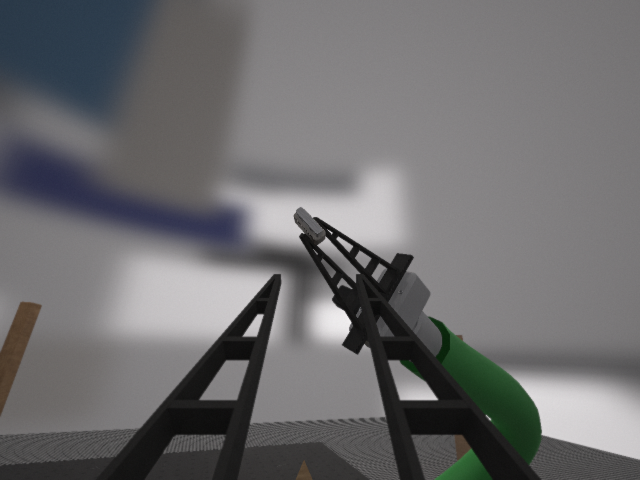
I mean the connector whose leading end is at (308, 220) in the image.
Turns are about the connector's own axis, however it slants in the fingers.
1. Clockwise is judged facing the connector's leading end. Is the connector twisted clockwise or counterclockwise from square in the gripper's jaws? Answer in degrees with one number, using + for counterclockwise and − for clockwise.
-16
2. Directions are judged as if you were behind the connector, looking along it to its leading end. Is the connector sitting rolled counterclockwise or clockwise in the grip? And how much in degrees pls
16 degrees counterclockwise
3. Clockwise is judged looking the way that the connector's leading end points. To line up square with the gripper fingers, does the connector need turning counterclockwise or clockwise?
Clockwise
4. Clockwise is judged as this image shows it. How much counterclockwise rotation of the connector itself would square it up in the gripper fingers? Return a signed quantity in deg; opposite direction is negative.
16
